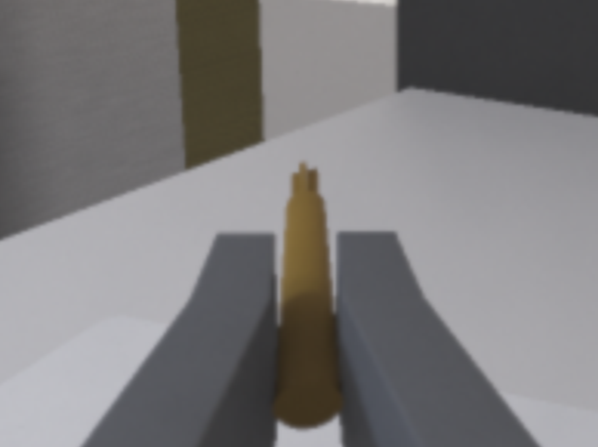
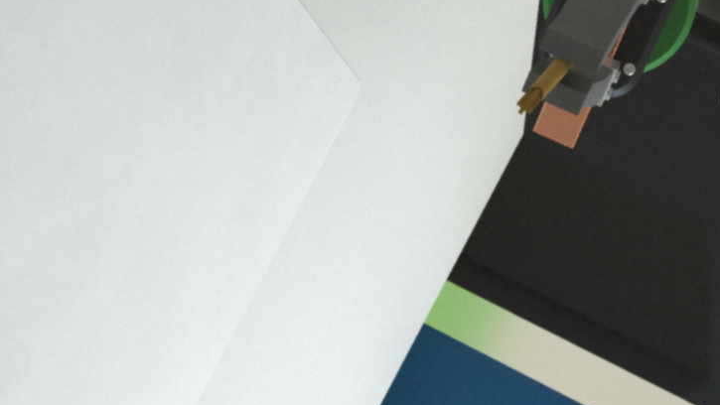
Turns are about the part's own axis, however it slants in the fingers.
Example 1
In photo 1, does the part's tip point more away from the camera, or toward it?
Away

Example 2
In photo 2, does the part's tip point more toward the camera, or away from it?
Toward

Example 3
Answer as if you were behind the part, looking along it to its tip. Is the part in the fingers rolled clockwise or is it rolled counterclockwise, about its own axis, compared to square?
Counterclockwise
